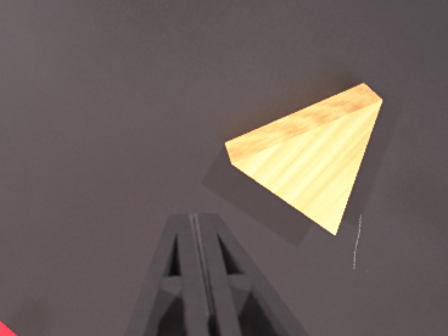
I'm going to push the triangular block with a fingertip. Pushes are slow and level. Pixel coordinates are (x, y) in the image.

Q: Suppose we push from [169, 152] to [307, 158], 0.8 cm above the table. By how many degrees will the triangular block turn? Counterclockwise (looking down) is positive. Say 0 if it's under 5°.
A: 0

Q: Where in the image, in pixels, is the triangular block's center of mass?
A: [309, 157]

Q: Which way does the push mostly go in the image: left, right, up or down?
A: right
